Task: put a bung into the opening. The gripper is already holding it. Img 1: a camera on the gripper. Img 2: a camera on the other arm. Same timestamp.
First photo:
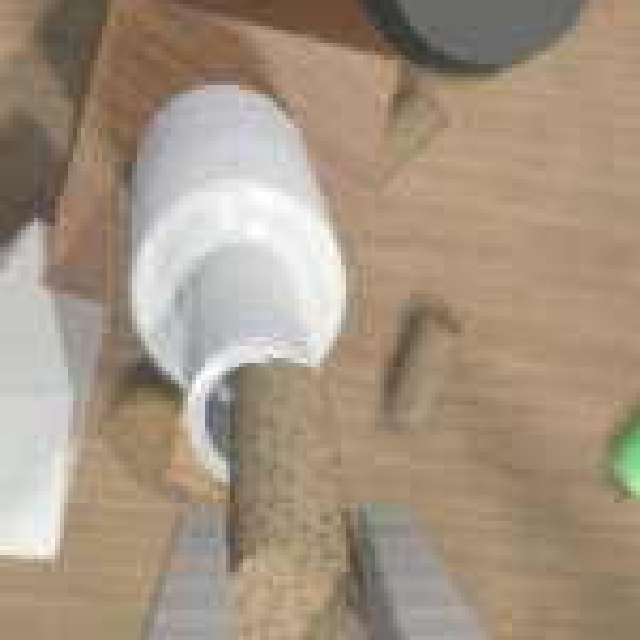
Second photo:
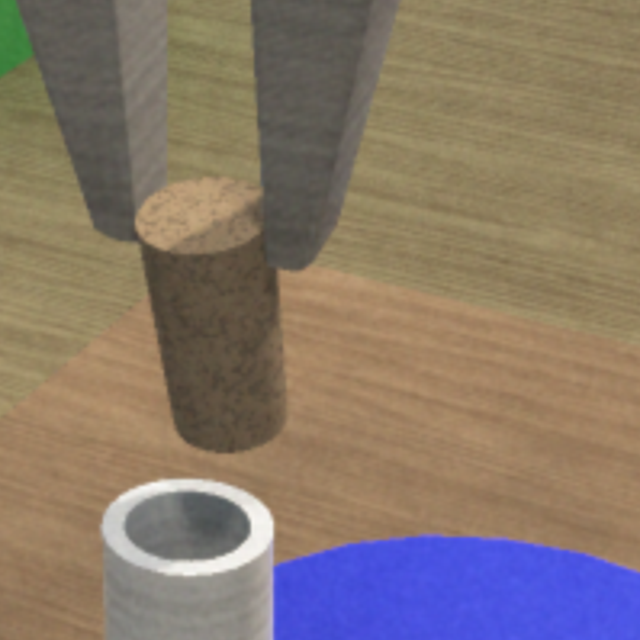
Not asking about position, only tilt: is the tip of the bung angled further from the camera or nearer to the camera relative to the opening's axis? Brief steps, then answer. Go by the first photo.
If it were straight, the bung would be seen about 31° from end-on
It's seen about 39° from end-on
Its tail end leans 39 - 31 = 8° further from the camera, so its tip points nearer to the camera
Answer: Nearer
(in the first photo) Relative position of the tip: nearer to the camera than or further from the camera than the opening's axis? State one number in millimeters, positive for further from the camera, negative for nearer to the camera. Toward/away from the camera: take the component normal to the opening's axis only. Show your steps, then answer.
The first photo: tip at (281, 405), opening at (255, 416)
The second photo: tip at (231, 416), opening at (187, 525)
Let g be the gap along the axis, d the offset away from the first photo's camera, and s the offset to the right in the first photo
s ≈ 3.5 mm
In the first photo it looks -0.7 mm out along the axis: 0.52 g + 0.85 d - 0.02 s = -0.7
In the second photo it looks 11.9 mm out along the axis: 0.83 g - 0.54 d - 0.12 s = 11.9
Solving: g = 10.3 mm, d = -7.0 mm
Answer: -7.0
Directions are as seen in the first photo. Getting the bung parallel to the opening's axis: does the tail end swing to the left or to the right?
Right
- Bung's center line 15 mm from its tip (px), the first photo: (288, 507)
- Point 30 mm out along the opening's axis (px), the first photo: (280, 590)
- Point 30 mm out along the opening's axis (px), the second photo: (185, 285)
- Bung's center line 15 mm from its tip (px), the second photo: (216, 306)
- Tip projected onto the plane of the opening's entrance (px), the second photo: (231, 495)
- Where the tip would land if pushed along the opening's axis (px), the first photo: (272, 358)
